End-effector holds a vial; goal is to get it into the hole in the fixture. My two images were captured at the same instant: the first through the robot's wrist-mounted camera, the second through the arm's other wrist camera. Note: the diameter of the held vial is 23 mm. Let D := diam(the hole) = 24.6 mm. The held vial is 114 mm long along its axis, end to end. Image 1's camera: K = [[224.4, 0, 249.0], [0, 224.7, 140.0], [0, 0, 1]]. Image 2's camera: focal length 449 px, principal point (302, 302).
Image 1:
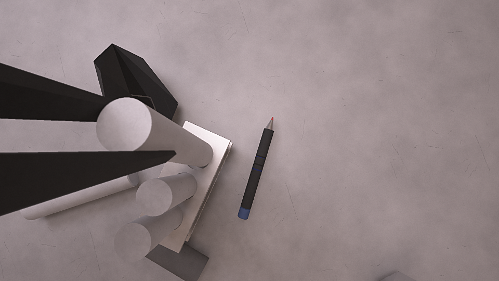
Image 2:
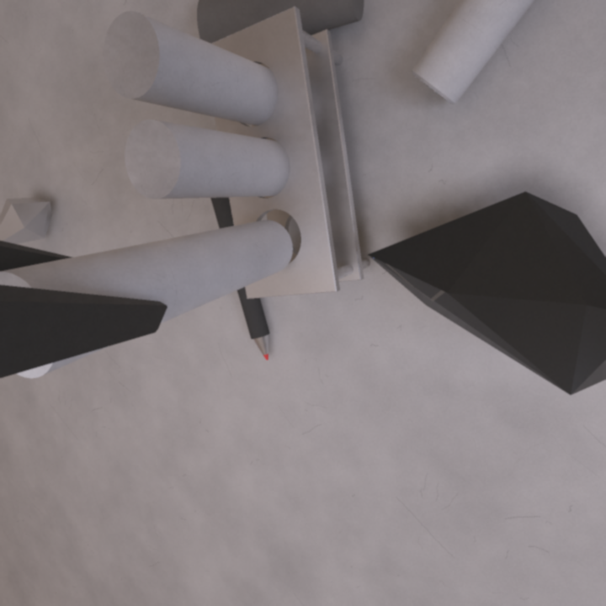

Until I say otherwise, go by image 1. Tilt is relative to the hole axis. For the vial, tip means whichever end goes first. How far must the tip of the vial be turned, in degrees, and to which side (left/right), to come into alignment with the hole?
3 degrees, left
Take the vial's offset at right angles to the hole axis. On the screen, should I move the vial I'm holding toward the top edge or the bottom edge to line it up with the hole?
bottom
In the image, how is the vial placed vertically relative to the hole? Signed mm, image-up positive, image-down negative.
+2 mm
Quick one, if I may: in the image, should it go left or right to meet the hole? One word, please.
left
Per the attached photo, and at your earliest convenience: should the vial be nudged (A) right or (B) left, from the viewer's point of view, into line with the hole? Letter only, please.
B
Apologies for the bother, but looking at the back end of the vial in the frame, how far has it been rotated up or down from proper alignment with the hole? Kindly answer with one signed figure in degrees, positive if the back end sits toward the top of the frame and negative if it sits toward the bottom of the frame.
+4°
